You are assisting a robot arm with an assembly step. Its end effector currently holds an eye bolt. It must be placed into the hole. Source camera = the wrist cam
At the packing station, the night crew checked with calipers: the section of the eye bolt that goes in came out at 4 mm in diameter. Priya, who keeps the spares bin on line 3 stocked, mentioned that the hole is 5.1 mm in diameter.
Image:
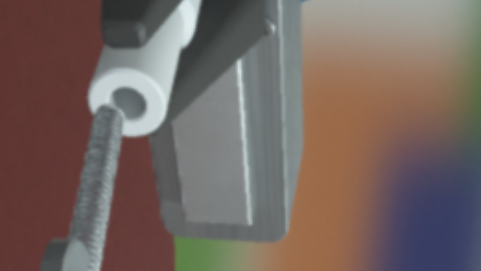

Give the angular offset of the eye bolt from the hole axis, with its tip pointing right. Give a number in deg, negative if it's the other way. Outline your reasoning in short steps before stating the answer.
Tip at (109, 116)
20 mm back along its center line: (91, 214)
If it were straight, that would be at (79, 214)
The difference has a component of 11.1 px right
At about 9.0 px/mm, that's 11.1 / 9.0 = 1.2 mm
Its back end leans asin(1.2 / 20) = 3° that way, so its tip points left
Answer: -3
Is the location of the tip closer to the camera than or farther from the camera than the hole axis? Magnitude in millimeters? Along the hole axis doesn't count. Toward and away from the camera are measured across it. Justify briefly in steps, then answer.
Tip at (109, 116), hole at (126, 104)
Gap along the axis ≈ 6.8 mm
Pushed straight in, it lands at (118, 88)
Its miss has a component of 13.2 px closer to the camera
Scale that way ≈ 6.22 px/mm
Offset = 13.2 / 6.22 = 2.1 mm
Answer: Closer, 2.1 mm
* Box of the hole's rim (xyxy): [107, 88, 145, 120]
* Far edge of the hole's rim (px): (122, 119)
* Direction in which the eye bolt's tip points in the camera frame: [-0.01, -0.70, 0.71]
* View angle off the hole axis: 34 degrees
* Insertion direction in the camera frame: [0.05, -0.70, 0.71]
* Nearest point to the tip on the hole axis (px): (118, 133)
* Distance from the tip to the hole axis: 2.7 mm
